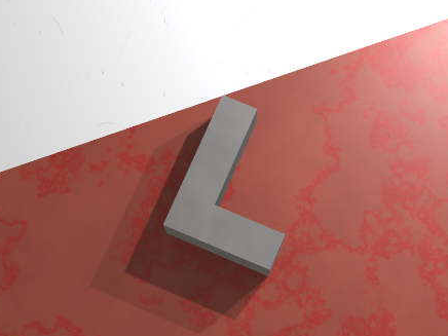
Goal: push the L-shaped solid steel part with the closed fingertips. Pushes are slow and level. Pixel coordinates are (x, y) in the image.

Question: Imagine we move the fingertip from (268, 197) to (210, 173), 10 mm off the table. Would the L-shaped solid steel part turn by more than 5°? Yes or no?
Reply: Yes
